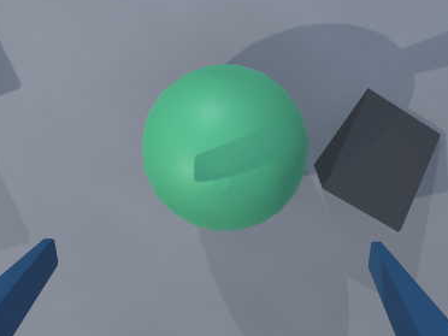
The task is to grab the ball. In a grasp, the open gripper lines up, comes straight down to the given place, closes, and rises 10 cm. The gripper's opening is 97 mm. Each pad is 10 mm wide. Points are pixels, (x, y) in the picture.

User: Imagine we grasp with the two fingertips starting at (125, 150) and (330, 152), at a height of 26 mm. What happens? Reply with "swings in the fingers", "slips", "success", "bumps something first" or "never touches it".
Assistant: success
